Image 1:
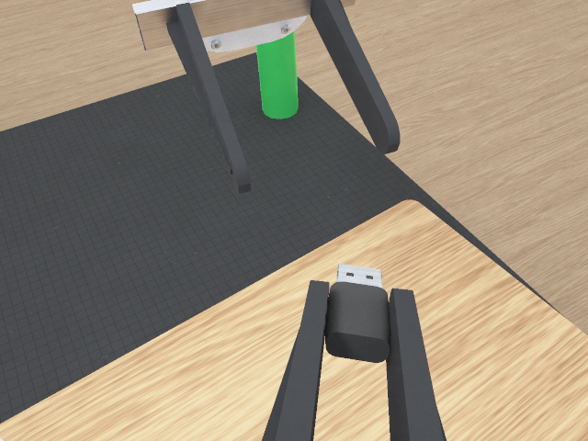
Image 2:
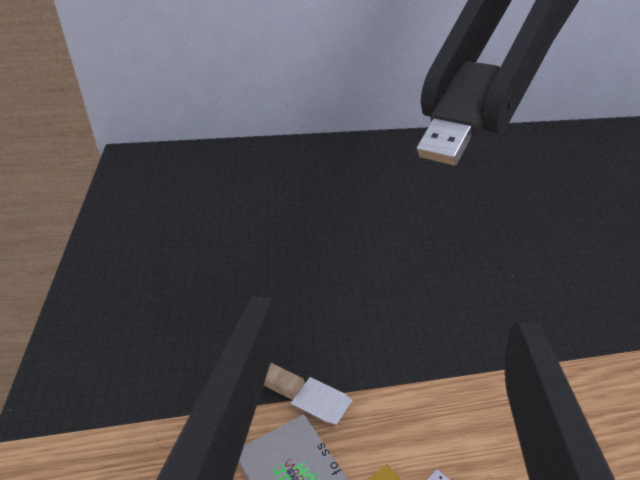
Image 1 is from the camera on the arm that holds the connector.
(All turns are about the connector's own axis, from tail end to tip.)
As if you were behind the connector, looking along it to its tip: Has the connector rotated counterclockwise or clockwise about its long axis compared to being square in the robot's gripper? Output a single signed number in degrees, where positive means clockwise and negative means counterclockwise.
3

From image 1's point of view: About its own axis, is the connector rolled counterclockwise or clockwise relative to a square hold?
Clockwise

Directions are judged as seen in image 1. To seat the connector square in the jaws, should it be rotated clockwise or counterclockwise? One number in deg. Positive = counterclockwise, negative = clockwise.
3
